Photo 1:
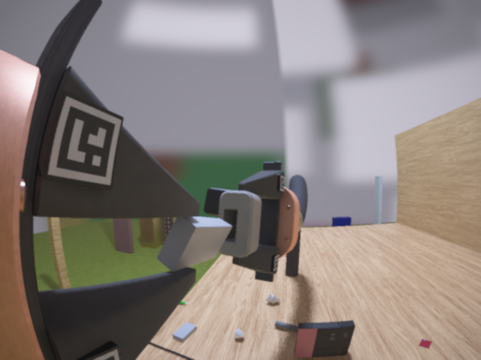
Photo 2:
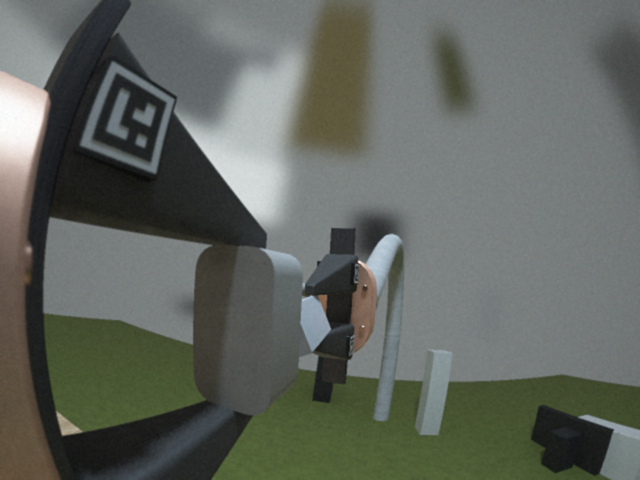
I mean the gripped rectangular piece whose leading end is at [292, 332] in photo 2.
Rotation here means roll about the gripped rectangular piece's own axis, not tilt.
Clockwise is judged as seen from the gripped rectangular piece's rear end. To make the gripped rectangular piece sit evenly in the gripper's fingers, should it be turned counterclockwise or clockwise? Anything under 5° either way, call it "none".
counterclockwise

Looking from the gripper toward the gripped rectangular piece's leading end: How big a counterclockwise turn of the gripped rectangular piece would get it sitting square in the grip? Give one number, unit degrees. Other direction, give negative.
25

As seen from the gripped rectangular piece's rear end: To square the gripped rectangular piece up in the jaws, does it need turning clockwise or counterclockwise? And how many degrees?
counterclockwise, 25°
